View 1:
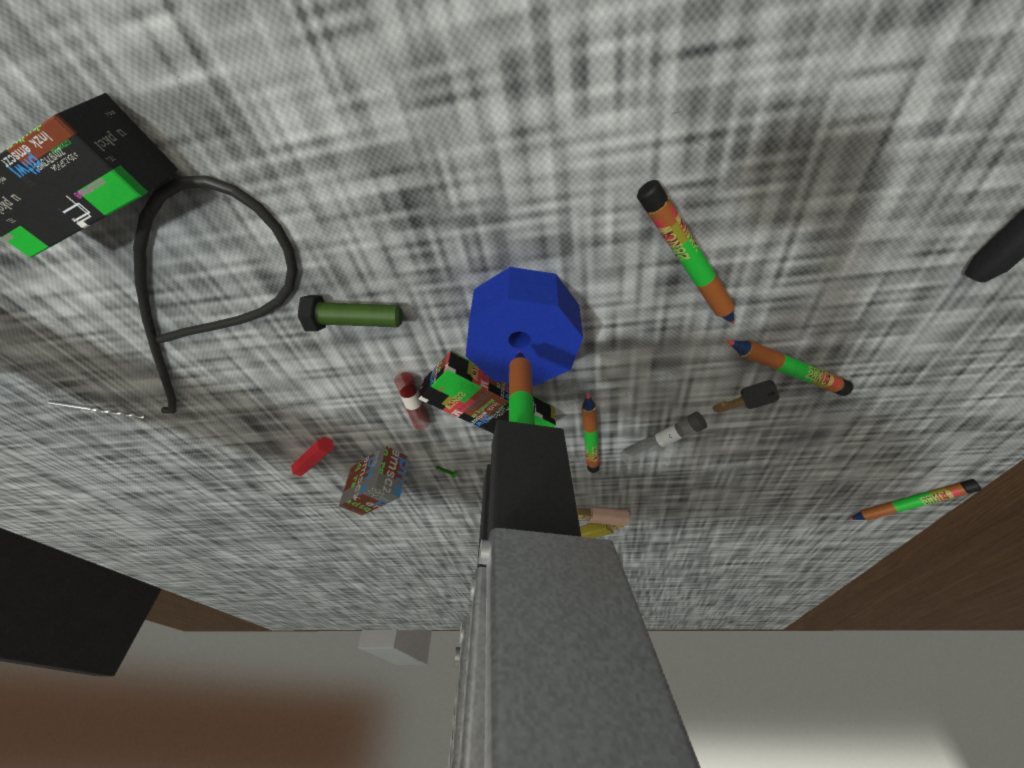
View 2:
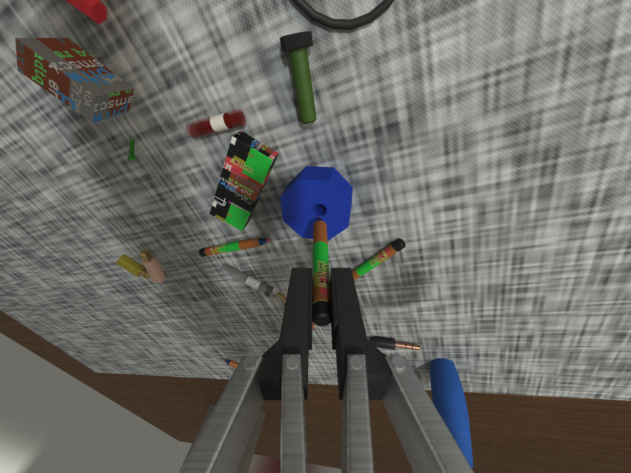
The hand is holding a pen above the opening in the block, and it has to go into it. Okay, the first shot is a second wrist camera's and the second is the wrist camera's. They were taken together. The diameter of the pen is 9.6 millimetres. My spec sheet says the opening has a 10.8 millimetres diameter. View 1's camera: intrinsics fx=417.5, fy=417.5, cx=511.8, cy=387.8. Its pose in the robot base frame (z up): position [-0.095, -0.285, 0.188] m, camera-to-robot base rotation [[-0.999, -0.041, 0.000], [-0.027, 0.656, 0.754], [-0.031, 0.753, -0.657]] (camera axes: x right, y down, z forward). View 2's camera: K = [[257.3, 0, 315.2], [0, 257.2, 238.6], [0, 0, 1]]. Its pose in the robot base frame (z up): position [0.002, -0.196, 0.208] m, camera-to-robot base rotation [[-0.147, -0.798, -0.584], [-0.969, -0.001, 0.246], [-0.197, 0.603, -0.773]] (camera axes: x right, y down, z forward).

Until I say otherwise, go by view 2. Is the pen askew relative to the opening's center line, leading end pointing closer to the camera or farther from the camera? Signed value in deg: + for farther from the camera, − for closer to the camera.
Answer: 3

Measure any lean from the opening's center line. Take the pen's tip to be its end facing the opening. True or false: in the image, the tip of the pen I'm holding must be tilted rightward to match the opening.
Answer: True

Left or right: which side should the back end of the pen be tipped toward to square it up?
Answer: Left

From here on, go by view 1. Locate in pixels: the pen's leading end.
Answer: [519, 351]

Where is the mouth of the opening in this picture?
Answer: [519, 340]

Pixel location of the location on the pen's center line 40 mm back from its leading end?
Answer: [521, 408]

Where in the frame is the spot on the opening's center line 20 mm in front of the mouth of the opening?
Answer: [518, 370]

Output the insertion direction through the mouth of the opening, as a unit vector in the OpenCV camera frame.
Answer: [0.03, -0.75, 0.66]

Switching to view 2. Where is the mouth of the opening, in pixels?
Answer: [319, 210]

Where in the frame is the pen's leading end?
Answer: [319, 216]

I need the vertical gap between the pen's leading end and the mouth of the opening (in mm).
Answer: 10 mm

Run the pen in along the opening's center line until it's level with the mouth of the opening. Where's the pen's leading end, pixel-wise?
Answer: [322, 210]

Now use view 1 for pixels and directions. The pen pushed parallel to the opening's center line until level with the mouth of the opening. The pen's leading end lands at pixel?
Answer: [520, 337]

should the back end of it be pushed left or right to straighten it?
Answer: left
